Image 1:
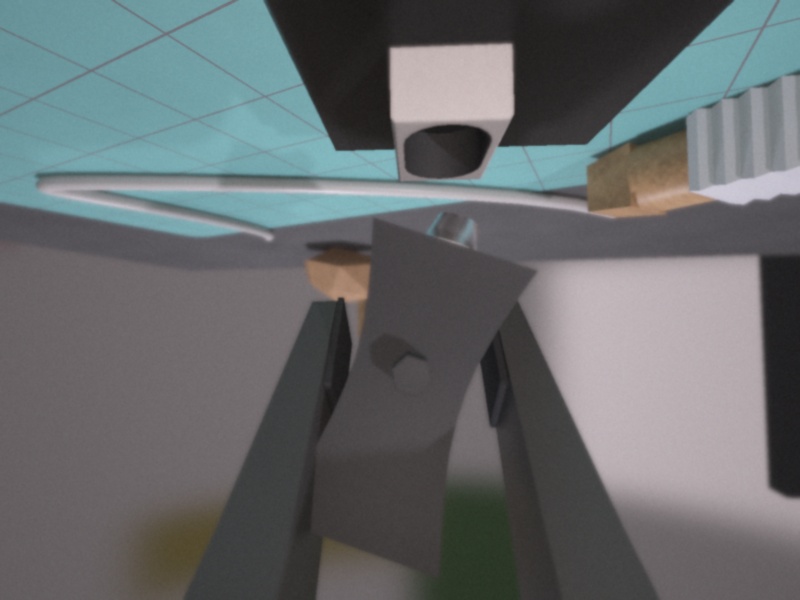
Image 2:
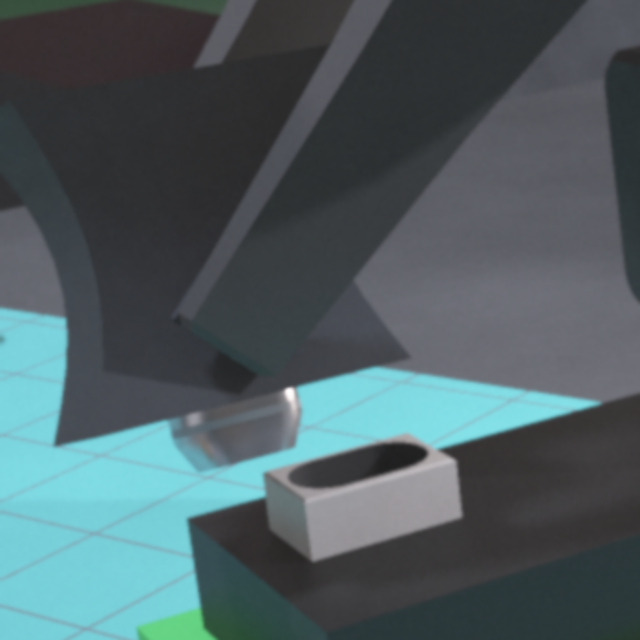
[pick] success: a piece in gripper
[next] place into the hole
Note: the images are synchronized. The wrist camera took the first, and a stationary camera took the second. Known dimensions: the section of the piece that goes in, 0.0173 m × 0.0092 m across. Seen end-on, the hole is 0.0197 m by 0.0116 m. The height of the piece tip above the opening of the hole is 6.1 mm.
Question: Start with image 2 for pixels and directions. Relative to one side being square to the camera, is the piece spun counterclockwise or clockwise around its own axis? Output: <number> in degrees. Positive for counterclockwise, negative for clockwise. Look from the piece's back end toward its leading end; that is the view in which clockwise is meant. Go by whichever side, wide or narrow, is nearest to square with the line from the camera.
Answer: 18.5

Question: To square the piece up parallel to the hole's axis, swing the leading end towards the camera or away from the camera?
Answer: away

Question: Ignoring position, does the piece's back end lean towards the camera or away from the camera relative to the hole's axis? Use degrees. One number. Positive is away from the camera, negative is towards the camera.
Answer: 17.8

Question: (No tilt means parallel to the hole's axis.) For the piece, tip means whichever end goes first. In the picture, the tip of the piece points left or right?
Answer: right

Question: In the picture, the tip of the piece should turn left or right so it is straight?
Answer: left

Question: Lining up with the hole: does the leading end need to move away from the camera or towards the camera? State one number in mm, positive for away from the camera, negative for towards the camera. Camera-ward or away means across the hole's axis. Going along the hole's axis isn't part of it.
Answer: 9.0

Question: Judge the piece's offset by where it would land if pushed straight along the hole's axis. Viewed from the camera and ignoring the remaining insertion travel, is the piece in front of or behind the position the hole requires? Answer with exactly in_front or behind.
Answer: in_front

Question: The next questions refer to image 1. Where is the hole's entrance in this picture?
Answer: [444, 156]

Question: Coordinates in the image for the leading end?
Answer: [456, 223]

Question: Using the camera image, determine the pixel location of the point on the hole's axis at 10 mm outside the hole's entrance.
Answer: [446, 226]

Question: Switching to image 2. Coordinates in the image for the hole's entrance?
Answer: [358, 464]

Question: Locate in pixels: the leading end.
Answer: [247, 459]

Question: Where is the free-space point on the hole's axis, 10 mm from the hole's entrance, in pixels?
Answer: [350, 394]

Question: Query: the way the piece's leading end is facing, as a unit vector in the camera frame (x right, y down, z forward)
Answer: [0.24, 0.97, 0.06]

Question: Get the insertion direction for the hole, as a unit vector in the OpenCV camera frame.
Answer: [0.08, 0.94, 0.34]

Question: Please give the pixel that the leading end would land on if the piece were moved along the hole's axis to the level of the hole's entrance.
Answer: [253, 503]

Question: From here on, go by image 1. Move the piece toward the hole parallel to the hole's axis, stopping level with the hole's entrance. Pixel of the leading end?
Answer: [455, 190]
